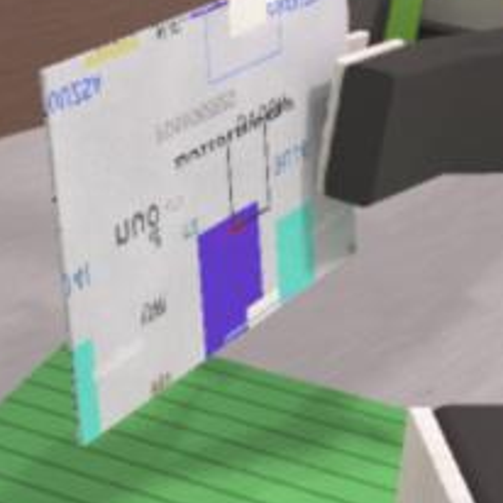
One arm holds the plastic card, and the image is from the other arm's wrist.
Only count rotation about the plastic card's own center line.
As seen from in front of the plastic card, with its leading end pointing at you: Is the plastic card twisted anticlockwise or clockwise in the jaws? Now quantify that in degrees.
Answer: 11 deg anticlockwise

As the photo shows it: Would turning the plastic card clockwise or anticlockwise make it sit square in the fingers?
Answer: clockwise

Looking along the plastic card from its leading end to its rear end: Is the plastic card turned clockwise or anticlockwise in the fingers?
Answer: anticlockwise
